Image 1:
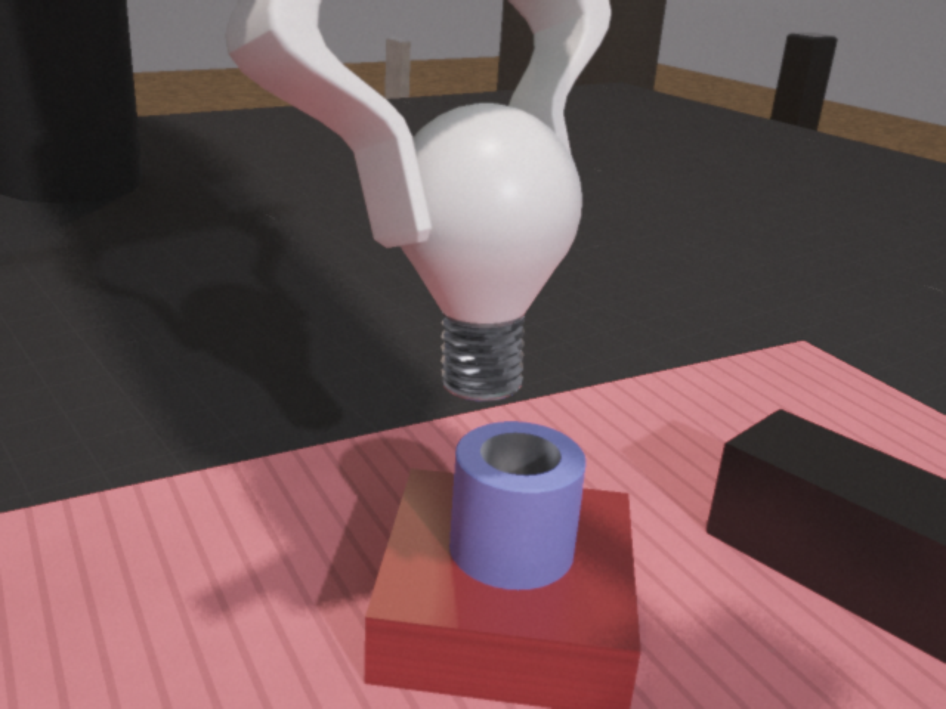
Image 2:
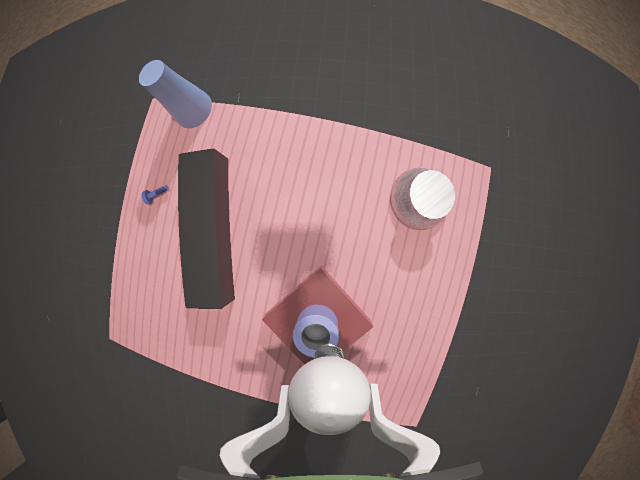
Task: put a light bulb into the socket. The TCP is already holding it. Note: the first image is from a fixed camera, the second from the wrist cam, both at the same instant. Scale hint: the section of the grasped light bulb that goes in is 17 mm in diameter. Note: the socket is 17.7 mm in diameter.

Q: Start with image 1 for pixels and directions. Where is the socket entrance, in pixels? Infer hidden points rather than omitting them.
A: x=521, y=453
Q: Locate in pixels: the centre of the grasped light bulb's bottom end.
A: x=482, y=384
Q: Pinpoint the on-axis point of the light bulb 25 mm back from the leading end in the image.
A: x=484, y=269
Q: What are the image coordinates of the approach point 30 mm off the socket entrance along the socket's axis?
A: x=533, y=327
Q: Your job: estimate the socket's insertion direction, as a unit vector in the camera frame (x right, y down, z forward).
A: [-0.06, 0.90, 0.44]
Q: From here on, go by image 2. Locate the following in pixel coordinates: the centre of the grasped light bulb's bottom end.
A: x=329, y=356
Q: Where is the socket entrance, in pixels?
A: x=315, y=337
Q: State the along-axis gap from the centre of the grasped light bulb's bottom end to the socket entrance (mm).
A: 17
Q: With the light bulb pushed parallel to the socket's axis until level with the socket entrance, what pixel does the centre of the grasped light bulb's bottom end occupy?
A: x=329, y=345
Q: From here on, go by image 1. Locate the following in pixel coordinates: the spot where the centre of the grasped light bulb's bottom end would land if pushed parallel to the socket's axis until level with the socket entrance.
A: x=476, y=454
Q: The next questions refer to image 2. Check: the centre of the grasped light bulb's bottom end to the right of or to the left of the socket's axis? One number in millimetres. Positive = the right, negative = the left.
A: 9
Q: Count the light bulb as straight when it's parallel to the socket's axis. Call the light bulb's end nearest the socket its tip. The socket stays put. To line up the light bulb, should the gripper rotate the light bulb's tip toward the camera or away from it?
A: Rotate the tip 4° away from the camera.
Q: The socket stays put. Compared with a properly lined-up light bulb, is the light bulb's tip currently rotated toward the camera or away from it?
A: The tip is rotated 4° toward the camera.
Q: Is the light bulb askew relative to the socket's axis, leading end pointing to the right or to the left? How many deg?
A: 1 deg left
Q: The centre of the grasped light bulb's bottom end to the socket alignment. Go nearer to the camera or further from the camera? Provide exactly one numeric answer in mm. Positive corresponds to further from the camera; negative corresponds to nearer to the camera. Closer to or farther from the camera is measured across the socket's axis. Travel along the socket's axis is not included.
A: -5
